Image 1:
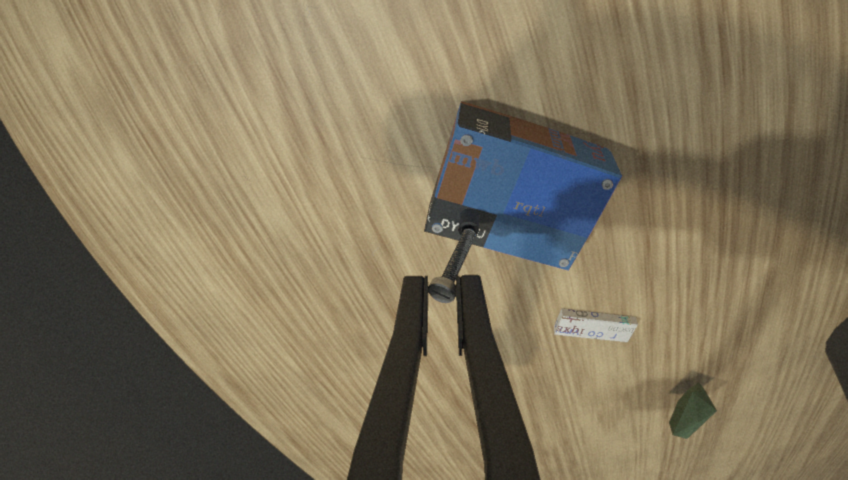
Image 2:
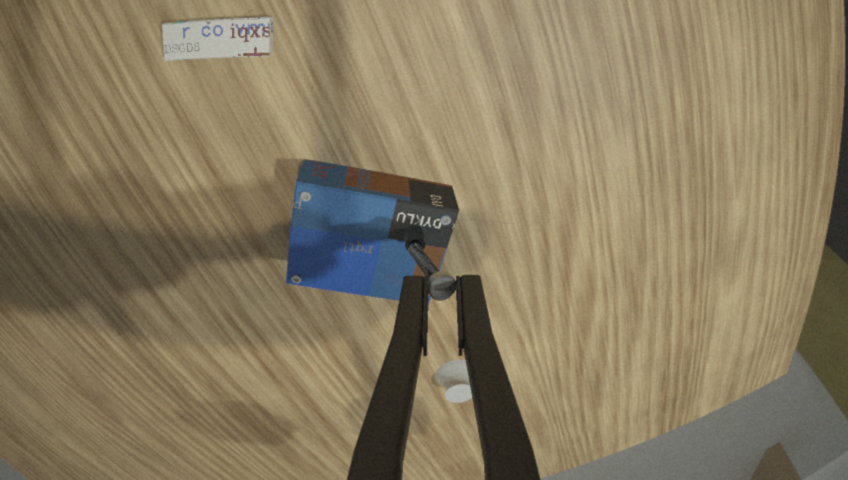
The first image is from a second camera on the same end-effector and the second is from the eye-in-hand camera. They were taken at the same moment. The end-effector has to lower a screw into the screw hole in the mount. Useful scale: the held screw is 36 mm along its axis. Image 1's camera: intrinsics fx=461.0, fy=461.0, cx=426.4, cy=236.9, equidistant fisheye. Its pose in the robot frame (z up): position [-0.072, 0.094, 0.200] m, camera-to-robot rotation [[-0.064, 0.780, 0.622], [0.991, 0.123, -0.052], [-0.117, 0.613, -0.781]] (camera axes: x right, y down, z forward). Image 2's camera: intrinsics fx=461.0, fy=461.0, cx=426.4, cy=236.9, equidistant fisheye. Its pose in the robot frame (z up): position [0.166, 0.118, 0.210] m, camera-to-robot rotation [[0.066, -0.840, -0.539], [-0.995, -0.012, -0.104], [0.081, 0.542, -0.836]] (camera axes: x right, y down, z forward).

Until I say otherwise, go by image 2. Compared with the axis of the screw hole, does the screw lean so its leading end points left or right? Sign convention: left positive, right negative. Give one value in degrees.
+15.6

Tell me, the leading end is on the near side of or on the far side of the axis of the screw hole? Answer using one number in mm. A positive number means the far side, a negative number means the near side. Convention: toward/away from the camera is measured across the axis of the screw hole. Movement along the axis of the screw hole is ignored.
0.0

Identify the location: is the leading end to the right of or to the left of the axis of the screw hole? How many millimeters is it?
Left, 0.6 mm

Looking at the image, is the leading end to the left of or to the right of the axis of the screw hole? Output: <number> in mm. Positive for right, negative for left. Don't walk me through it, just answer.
-0.6

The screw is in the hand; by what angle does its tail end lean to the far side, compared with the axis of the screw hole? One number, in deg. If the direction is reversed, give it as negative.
-5.9
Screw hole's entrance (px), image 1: (468, 230)
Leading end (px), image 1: (469, 233)
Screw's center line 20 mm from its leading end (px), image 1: (454, 265)
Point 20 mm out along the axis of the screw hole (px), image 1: (466, 259)
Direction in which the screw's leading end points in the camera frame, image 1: [0.37, -0.66, 0.65]
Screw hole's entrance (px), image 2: (415, 245)
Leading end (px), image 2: (414, 248)
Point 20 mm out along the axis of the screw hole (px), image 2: (418, 272)
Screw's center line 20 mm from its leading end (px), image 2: (429, 269)
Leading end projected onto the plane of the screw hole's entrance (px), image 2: (413, 245)
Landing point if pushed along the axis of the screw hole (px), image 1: (469, 230)

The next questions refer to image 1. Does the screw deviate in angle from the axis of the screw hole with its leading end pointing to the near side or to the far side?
Near side

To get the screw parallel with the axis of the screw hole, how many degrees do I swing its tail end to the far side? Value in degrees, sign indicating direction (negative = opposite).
-7.1

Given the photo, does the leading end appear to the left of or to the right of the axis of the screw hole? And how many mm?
Right, 0.6 mm
